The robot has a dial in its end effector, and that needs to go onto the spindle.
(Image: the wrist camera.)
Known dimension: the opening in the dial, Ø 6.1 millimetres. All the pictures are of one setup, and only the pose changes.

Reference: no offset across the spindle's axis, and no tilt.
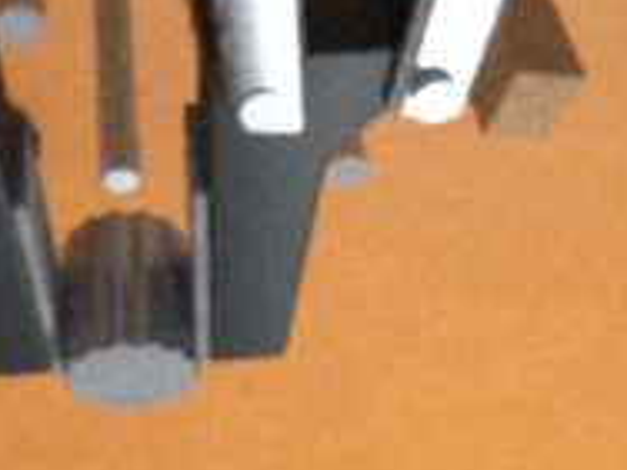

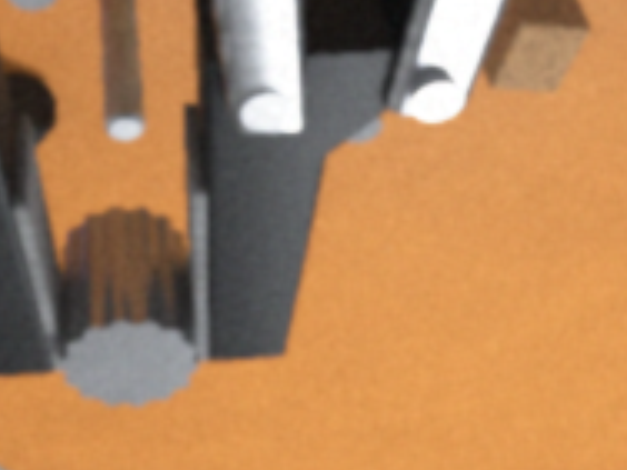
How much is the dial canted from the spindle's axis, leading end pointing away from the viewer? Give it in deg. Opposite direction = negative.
11
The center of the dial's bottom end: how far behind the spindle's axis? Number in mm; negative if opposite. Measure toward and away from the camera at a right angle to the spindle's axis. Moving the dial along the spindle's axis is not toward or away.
1.8
